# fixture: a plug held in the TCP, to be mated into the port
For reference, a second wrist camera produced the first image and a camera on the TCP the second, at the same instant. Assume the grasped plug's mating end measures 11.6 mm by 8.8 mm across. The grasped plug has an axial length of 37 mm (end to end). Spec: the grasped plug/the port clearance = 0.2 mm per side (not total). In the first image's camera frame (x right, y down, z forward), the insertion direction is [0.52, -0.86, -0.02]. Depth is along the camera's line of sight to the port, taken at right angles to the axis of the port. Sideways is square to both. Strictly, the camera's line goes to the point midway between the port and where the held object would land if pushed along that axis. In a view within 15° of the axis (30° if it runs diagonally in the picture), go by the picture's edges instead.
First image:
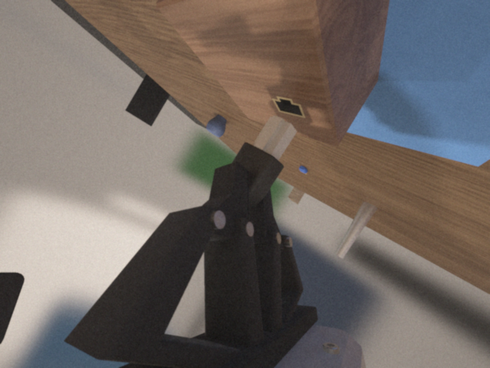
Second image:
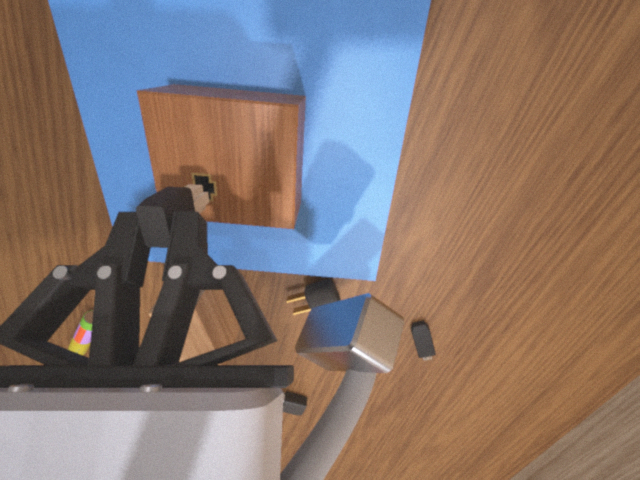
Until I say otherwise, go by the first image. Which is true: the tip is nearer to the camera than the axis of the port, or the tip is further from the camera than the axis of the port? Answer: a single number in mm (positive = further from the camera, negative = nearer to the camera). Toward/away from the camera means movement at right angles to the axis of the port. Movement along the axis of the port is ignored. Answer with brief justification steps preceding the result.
The first image: tip at [283, 123], port at [288, 108]
The second image: tip at [197, 196], port at [202, 187]
Let g be the gap along the axis, d the offset away from the first image's camera, and s the offset to the right in the first image
s ≈ 1.6 mm
In the first image it looks 6.0 mm out along the axis: 0.91 g + 0.42 d = 6.0
In the second image it looks 1.3 mm across the axis (down is positive): -0.98 d + 0.18 s = 1.3
Solving: g = 7.1 mm, d = -1.0 mm
Answer: -1.0
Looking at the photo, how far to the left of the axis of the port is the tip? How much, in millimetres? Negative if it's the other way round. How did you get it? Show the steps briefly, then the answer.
Tip at [283, 123], port at [288, 108]
Gap along the axis ≈ 7.1 mm
Pushed straight in, it lands at [292, 109]
Its miss has a component of 3.6 px to the right
Scale that way ≈ 2.32 px/mm
Offset = 3.6 / 2.32 = 1.6 mm
Answer: -1.6
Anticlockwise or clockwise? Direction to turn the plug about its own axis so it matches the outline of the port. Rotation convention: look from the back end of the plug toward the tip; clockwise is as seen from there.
clockwise
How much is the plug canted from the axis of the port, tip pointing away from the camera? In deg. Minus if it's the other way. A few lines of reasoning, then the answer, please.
If it were straight, the plug would be seen about 69° from end-on
It's seen about 74° from end-on
Its back end leans 74 - 69 = 5° further from the camera, so its tip points nearer to the camera
Answer: -5
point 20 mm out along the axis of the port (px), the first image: [264, 147]
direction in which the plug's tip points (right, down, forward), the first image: [0.54, -0.84, -0.09]
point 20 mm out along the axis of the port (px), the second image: [185, 203]
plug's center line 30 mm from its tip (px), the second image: [163, 220]
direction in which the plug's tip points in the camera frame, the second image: [0.08, -0.44, 0.90]
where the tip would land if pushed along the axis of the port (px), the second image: [203, 191]
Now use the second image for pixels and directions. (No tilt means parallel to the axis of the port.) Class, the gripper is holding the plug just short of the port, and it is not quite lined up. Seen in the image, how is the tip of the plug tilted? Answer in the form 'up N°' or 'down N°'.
down 5°
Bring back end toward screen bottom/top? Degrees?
Toward screen bottom, 5°
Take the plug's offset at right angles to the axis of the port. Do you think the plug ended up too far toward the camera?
No
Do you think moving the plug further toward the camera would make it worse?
No
